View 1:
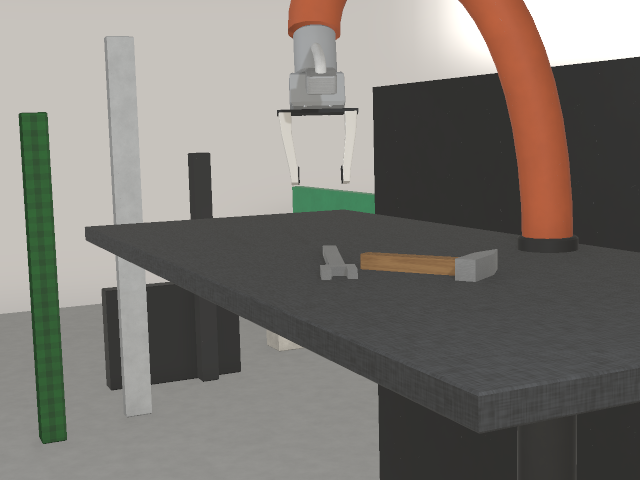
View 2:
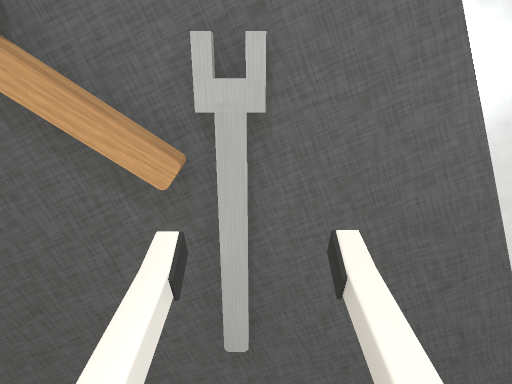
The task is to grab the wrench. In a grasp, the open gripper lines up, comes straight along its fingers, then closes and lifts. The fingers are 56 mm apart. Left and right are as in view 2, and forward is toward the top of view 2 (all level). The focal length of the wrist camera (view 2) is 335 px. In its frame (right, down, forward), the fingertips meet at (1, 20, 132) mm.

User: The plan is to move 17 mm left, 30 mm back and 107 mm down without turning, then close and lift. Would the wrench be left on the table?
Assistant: No

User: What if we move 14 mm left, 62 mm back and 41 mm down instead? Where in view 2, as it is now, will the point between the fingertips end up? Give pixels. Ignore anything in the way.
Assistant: (232, 302)

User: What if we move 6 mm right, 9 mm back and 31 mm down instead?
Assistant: (270, 226)

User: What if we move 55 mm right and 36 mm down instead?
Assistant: (369, 206)

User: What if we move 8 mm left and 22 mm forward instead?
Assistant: (236, 190)

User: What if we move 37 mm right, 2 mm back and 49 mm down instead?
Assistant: (327, 200)

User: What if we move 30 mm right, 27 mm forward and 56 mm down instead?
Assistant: (314, 142)

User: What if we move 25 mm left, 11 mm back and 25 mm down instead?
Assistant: (203, 235)

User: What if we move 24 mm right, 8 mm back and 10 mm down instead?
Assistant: (314, 247)
